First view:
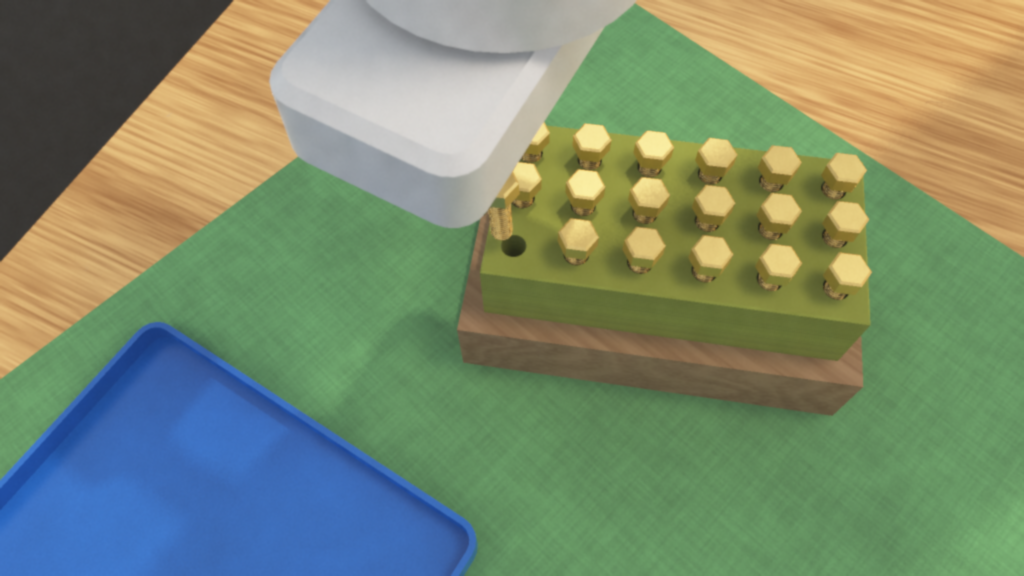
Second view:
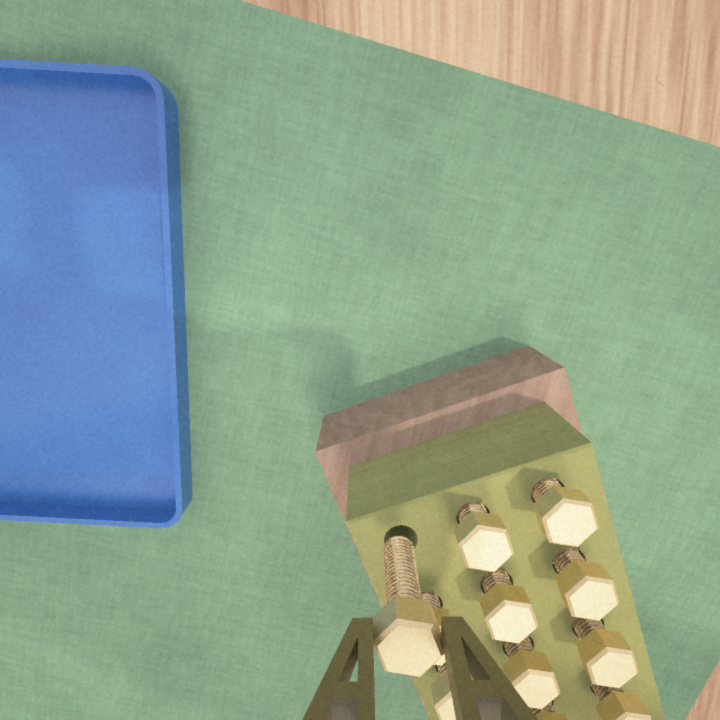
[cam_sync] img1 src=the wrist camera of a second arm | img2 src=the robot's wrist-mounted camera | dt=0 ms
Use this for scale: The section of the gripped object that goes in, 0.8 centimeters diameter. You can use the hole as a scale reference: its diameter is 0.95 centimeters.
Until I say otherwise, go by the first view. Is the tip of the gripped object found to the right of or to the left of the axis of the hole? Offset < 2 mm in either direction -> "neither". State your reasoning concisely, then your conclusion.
Tip at [501, 231], hole at [513, 245]
Gap along the axis ≈ 9.1 mm
Pushed straight in, it lands at [502, 244]
Its miss has a component of 11.0 px to the left
Scale that way ≈ 2.71 px/mm
Offset = 11.0 / 2.71 = 4.1 mm
Final answer: left
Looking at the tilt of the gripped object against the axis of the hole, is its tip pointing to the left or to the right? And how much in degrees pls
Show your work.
Tip at [501, 231]
20 mm back along its center line: [498, 200]
If it were straight, that would be at [500, 200]
The difference has a component of 1.3 px to the left
At about 2.96 px/mm, that's 1.3 / 2.96 = 0.4 mm
Its back end leans asin(0.4 / 20) = 1° that way, so its tip points to the right
Final answer: 1° right
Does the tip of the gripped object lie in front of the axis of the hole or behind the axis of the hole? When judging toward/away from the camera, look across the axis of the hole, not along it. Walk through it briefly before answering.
The first view: tip at [501, 231], hole at [513, 245]
The second view: tip at [398, 548], hole at [400, 540]
Let g be the gap along the axis, d the offset away from the first view's camera, and s the offset to the right in the first view
s ≈ -4.1 mm
In the first view it looks 5.3 mm out along the axis: 0.5 g + 0.86 d + 0.01 s = 5.3
In the second view it looks 2.0 mm out along the axis: 0.58 g - 0.33 d + 0.74 s = 2.0
Solving: g = 9.2 mm, d = 0.9 mm
Final answer: behind
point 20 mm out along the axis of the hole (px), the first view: [512, 216]
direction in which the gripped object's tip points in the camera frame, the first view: [0.04, 0.46, 0.89]
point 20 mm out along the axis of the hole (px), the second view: [407, 591]
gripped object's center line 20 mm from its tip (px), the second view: [404, 605]
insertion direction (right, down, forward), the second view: [0.01, -0.24, 0.97]
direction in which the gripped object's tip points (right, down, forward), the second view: [0.02, -0.22, 0.97]
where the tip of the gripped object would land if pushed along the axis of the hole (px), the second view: [396, 527]
